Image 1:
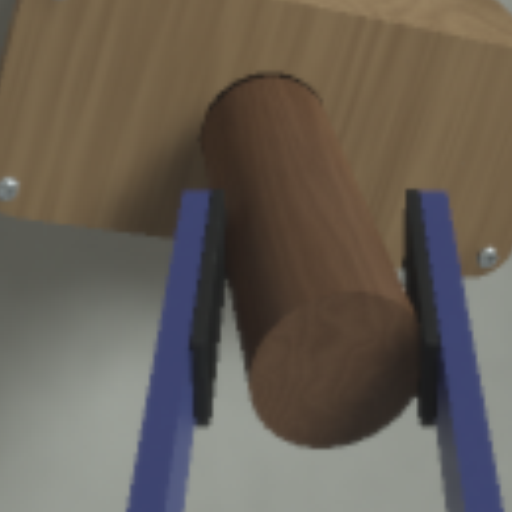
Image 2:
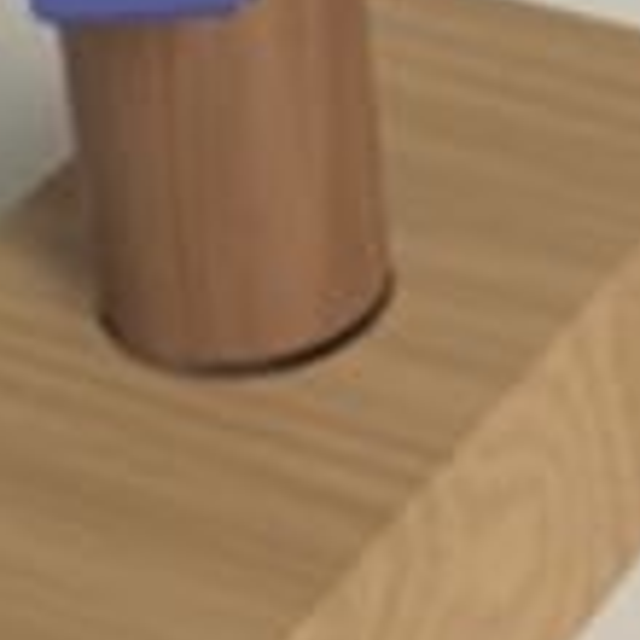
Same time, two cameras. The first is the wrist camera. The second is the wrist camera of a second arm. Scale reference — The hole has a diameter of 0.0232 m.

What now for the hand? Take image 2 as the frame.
It's lined up and straight, so guide it straight in.
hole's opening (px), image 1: (264, 131)
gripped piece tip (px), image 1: (265, 136)
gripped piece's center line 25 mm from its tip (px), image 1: (291, 219)
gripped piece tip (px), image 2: (243, 272)
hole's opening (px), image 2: (245, 289)
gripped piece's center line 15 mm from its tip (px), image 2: (224, 108)
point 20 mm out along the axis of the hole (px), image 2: (219, 71)
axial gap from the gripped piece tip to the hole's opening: 2 mm
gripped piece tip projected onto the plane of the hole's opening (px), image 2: (245, 289)
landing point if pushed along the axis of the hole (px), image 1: (264, 131)
